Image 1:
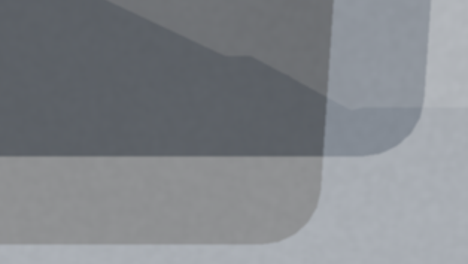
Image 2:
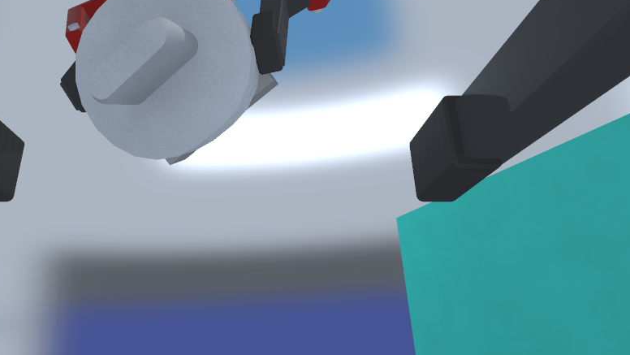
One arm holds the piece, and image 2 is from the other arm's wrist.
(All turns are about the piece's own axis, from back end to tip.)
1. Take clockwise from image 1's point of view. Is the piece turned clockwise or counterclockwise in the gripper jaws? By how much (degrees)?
Clockwise, 27°
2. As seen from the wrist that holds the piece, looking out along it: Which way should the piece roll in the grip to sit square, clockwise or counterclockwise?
Counterclockwise
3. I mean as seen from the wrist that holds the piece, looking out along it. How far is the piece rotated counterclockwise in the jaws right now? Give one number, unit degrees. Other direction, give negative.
-27
